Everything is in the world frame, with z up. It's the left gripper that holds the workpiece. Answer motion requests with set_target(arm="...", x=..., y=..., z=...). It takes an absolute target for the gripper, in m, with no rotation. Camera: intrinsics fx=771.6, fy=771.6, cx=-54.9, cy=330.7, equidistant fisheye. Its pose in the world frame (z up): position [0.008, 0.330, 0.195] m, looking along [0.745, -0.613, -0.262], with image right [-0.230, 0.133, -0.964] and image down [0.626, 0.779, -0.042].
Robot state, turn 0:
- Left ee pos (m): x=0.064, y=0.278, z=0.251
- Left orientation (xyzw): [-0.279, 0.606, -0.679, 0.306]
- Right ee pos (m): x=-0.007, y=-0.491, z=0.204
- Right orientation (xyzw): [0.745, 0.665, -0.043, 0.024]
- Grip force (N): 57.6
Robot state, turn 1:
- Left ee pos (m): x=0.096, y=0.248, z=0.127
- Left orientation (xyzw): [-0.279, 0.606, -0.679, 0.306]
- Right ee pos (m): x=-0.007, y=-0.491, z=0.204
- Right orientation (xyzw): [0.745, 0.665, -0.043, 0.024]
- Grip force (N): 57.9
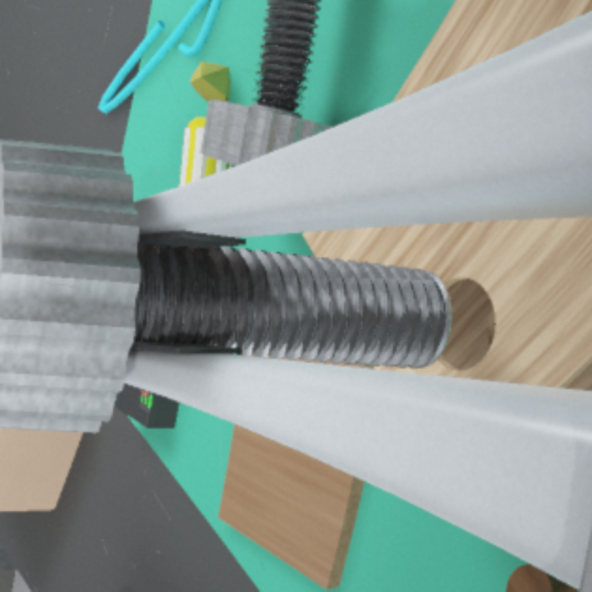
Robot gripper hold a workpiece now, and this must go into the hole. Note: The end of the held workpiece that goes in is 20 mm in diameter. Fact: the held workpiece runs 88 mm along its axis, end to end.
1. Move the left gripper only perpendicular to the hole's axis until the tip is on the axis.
set_target(arm="left", x=0.099, y=0.245, z=0.127)

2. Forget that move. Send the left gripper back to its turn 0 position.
set_target(arm="left", x=0.064, y=0.278, z=0.251)
